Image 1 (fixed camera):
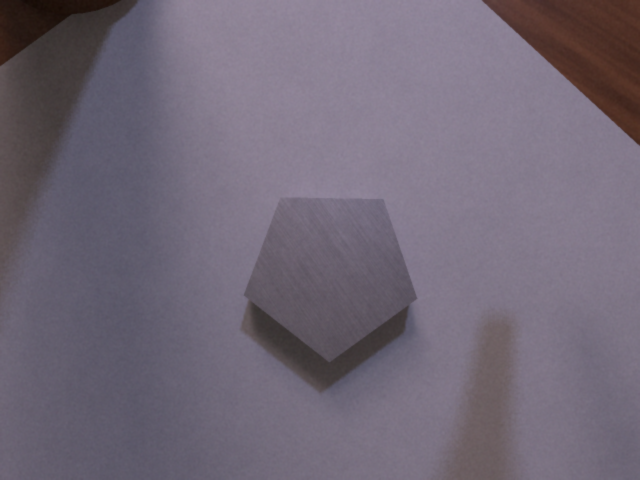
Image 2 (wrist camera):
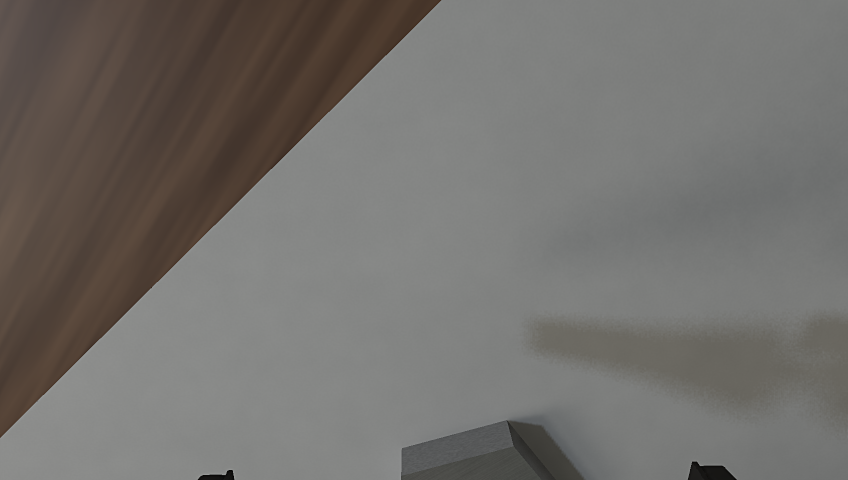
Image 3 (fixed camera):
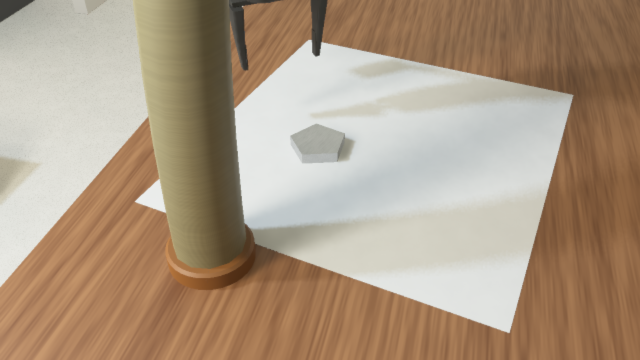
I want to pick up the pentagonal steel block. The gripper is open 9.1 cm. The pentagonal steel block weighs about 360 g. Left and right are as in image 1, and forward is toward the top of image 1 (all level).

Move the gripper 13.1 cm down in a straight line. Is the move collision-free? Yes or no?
No
